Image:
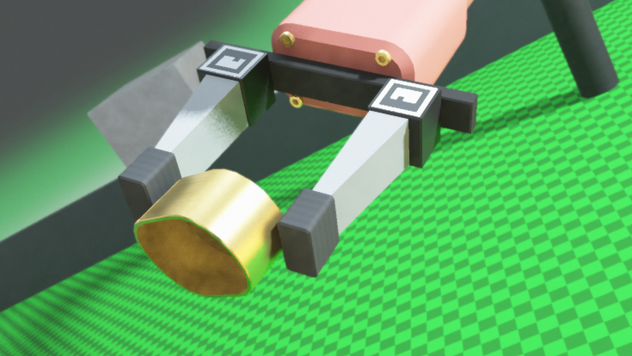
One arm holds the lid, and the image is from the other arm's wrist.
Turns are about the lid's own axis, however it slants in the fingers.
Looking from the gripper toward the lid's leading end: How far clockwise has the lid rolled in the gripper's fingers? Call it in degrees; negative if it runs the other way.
32

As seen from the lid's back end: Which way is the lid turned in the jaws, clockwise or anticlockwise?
clockwise

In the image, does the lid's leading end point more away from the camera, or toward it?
toward

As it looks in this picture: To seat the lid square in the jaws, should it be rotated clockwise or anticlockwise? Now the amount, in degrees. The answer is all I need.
clockwise, 32°

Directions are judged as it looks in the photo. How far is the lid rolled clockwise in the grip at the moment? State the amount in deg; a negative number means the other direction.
-32
